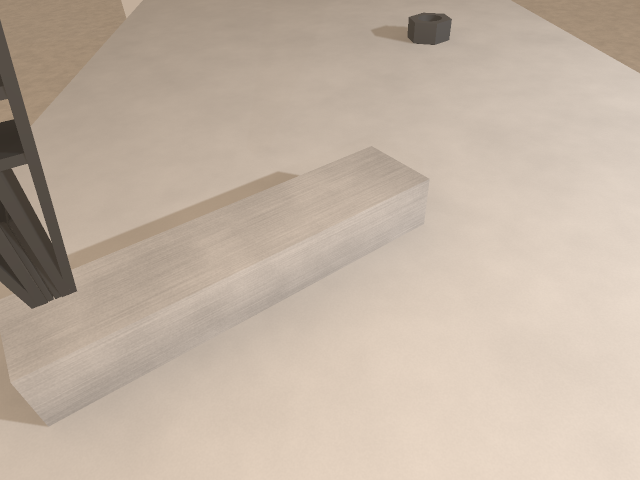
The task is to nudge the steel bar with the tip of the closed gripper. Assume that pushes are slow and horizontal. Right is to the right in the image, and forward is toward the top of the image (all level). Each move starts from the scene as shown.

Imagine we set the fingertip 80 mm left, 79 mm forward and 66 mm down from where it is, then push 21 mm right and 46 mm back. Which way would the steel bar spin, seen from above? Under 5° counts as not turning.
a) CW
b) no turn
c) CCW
c

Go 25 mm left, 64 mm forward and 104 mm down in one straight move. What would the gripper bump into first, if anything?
The steel bar

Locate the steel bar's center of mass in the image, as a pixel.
[244, 256]
